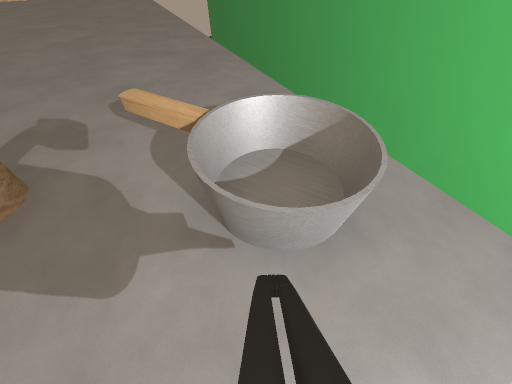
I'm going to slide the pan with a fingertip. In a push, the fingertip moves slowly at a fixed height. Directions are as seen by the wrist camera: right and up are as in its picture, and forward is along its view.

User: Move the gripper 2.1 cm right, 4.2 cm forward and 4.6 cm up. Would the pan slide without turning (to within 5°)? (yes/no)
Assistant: no
